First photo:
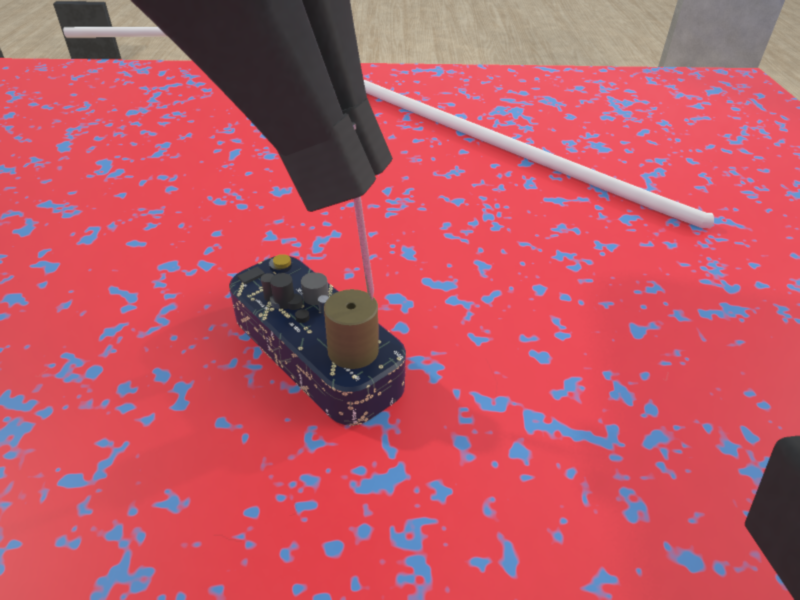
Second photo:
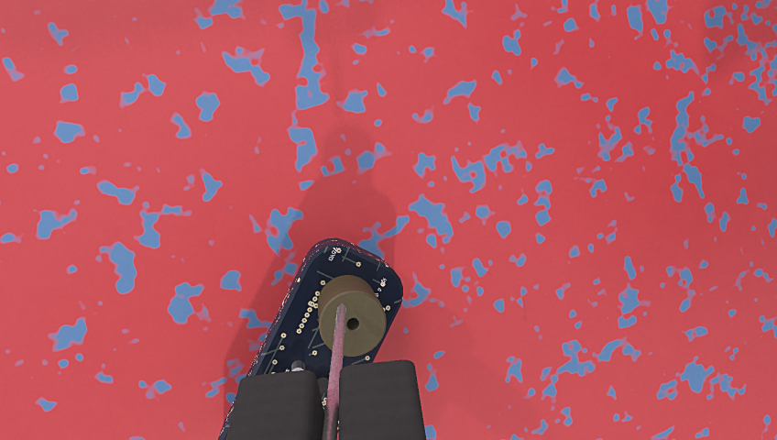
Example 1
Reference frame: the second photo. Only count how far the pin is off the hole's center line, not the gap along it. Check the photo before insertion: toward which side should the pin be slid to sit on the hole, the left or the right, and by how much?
The right, 1.0 mm
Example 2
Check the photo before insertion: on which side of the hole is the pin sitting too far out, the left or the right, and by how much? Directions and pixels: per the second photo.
The left, 1.0 mm
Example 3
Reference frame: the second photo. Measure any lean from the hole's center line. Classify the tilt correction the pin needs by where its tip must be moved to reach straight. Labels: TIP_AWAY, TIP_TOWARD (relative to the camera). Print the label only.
TIP_AWAY
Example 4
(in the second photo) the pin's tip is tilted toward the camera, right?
yes
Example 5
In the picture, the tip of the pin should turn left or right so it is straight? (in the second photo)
left
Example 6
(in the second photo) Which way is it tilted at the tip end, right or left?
right
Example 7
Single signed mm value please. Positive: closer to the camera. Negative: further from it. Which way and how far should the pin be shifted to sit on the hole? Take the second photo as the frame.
-5.3
